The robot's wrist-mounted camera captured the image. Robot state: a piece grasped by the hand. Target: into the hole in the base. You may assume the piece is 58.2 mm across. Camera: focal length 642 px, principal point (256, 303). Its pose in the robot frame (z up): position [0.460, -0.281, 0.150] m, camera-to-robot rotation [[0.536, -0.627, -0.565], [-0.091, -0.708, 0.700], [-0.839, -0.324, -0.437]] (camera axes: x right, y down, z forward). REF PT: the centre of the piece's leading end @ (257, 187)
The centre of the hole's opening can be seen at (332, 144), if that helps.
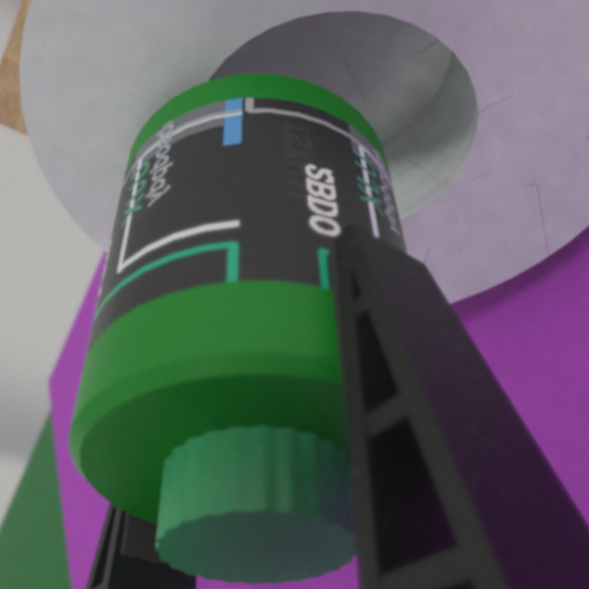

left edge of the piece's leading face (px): (139, 194)
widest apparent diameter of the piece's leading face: 242 px
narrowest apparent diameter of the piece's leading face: 192 px
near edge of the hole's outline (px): (336, 11)
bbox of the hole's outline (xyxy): [193, 11, 477, 236]
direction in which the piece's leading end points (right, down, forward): [0.00, -0.76, 0.65]
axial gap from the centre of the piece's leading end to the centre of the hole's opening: 4 mm
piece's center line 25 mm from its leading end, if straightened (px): (255, 275)
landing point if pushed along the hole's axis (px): (257, 175)
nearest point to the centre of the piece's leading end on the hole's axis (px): (333, 156)

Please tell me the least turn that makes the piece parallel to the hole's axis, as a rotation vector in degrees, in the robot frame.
[2, 0, -5]

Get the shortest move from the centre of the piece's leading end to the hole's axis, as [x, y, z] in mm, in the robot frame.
[16.5, -3.2, -8.5]

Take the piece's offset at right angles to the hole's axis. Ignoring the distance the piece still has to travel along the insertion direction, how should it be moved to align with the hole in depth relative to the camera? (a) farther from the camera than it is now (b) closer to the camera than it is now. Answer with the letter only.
b

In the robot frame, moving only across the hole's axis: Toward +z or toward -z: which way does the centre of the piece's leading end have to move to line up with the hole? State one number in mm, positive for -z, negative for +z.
9

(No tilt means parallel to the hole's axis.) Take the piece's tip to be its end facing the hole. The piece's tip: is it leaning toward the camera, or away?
away

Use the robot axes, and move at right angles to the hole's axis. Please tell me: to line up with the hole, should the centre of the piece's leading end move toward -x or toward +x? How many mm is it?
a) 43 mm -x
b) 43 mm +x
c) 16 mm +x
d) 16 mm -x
c

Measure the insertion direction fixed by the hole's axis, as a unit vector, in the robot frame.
[0.19, 0.98, 0.00]

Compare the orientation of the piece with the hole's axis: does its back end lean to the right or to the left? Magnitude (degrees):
1° right
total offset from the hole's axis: 19 mm
